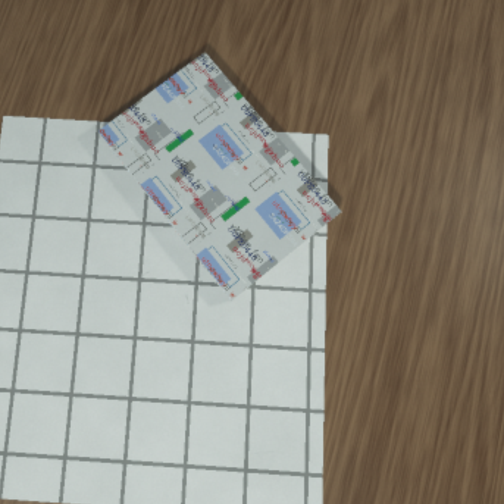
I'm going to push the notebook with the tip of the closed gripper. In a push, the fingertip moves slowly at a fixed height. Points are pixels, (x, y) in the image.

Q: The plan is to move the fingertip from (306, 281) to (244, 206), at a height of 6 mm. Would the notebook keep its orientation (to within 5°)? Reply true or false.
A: true
